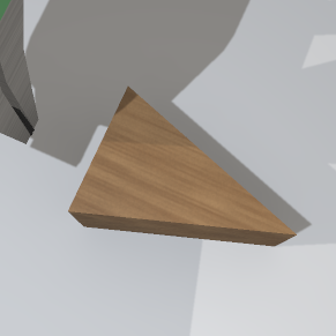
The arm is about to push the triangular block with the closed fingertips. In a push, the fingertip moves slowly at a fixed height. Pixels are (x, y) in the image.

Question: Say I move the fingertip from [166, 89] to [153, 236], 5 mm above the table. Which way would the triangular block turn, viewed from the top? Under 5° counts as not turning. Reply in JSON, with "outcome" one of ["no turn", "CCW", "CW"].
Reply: {"outcome": "CCW"}
